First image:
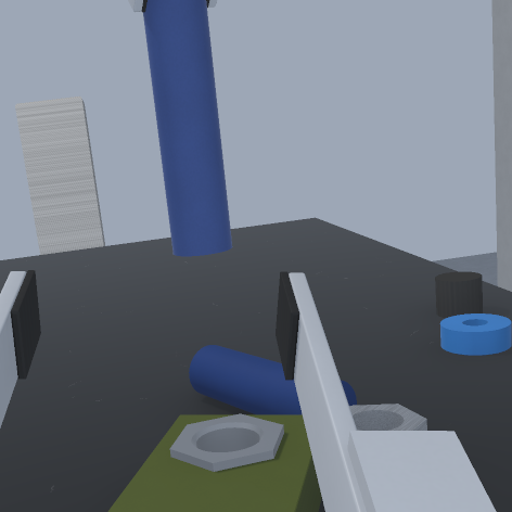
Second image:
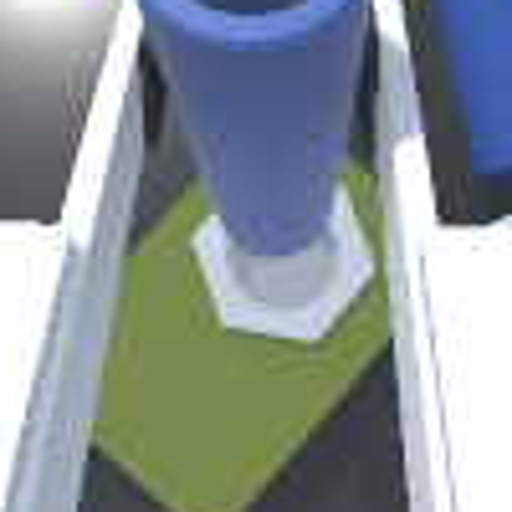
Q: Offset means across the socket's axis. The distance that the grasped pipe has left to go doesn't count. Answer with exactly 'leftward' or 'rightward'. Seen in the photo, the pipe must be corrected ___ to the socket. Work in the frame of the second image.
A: rightward
